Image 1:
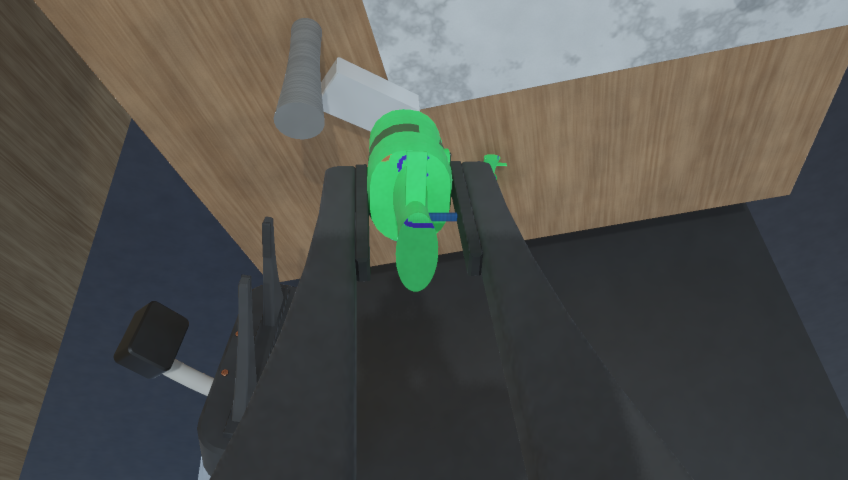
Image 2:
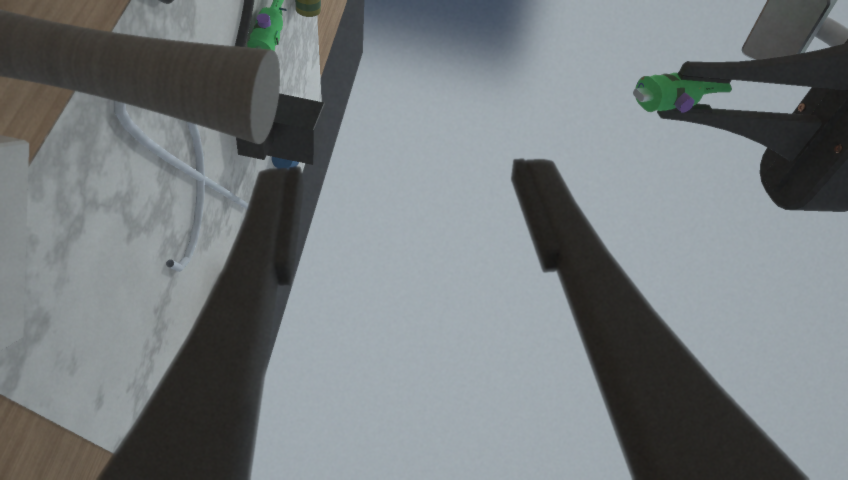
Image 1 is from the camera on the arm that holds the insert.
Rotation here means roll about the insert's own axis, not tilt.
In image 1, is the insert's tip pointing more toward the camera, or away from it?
away
